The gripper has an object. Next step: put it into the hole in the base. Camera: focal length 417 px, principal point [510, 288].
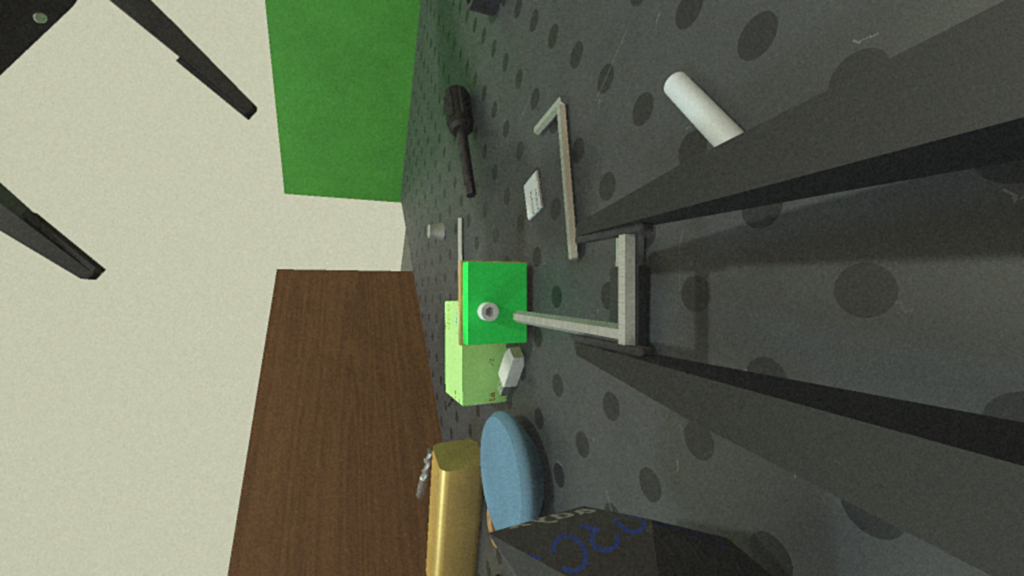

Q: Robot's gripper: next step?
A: It's lined up and straight, so push it straight in.
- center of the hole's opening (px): [490, 311]
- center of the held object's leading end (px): [517, 316]
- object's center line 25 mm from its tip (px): [540, 320]
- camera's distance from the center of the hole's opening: 23.9 cm
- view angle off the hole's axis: 19°
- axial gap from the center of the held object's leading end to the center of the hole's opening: 40.6 mm
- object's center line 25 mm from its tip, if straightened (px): [540, 319]
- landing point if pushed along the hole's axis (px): [490, 311]
